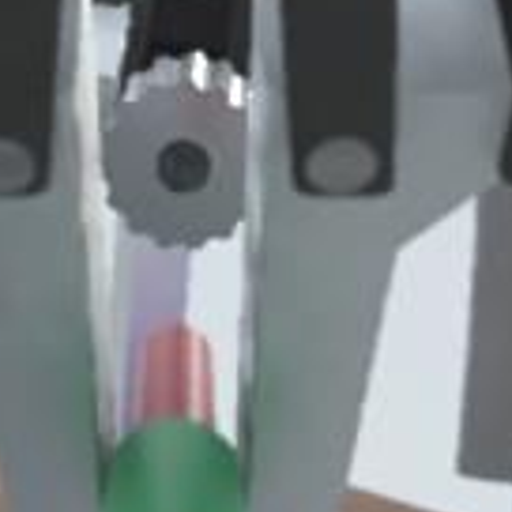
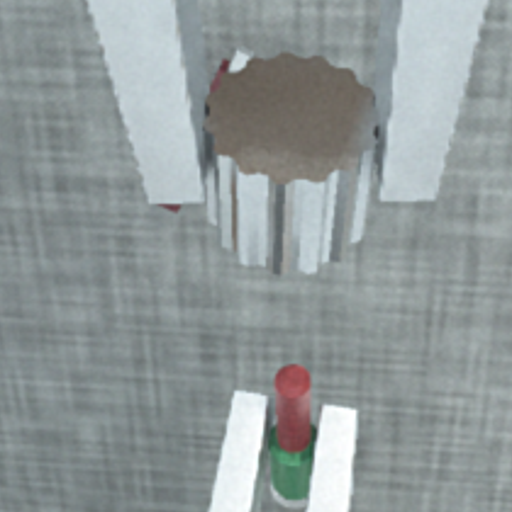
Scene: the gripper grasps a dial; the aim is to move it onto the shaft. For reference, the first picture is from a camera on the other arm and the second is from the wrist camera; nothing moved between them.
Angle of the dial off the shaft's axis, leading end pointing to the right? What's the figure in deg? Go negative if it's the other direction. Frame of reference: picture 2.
-2

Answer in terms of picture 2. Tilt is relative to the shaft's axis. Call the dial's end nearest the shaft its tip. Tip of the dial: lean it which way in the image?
Right

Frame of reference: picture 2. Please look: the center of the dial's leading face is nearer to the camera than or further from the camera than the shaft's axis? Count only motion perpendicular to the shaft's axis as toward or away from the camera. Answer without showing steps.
nearer

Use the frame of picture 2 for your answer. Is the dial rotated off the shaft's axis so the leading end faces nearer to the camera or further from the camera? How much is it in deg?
0 deg
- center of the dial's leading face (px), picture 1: (183, 167)
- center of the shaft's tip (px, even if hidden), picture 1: (176, 353)
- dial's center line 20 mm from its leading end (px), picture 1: (188, 137)
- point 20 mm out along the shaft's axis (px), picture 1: (177, 295)
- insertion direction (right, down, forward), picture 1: [0.00, 0.45, -0.90]
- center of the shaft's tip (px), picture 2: (292, 377)
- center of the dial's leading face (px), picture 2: (288, 207)
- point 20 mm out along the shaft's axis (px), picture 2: (291, 331)
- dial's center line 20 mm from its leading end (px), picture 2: (292, 126)
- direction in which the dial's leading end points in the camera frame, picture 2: [-0.04, 0.66, 0.75]
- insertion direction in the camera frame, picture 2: [0.01, 0.67, 0.75]
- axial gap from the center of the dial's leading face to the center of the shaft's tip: 67.2 mm
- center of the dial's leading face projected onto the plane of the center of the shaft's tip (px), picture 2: (292, 396)
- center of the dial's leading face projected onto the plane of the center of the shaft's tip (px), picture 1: (183, 316)

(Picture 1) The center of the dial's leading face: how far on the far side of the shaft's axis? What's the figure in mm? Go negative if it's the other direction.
-4.3

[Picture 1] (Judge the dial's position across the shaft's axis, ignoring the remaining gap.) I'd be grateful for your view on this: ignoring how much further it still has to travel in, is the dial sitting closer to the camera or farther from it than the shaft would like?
closer
